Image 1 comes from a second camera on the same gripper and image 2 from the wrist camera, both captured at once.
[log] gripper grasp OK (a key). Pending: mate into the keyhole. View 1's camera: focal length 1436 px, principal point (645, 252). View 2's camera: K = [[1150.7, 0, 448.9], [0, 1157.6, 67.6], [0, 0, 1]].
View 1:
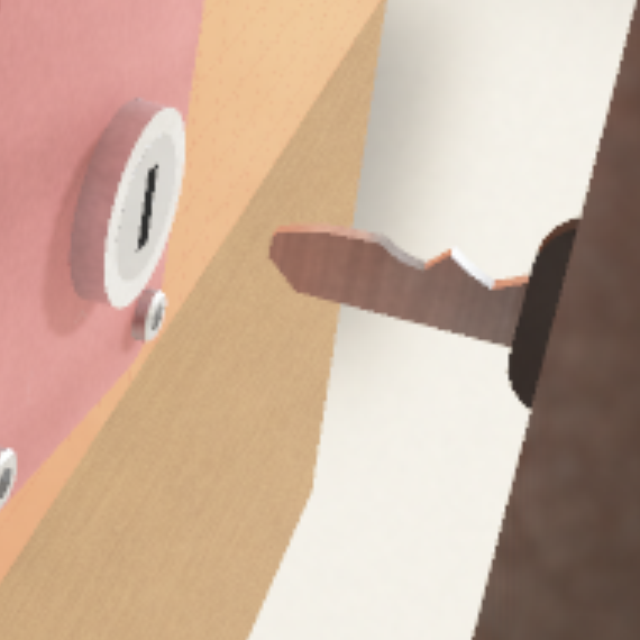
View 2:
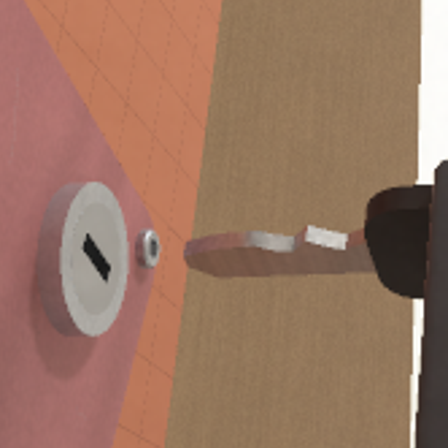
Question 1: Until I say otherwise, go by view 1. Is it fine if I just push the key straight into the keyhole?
Yes. It's lined up and straight, so guide it straight in.
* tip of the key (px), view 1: (274, 240)
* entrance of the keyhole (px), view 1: (147, 207)
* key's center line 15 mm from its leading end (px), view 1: (436, 283)
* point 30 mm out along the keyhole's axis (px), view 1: (474, 290)
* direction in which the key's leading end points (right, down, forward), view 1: [-0.97, -0.26, -0.05]
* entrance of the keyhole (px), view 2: (96, 258)
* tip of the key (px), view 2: (187, 254)
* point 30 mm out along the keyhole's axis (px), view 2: (335, 247)
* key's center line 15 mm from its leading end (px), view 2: (307, 249)
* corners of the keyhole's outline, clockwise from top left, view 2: (87, 231), (110, 267), (106, 284), (81, 248)
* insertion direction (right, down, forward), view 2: [-0.99, 0.06, 0.14]
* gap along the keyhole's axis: 12 mm
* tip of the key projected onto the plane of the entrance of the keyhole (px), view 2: (97, 258)
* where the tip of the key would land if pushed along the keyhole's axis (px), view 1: (147, 208)
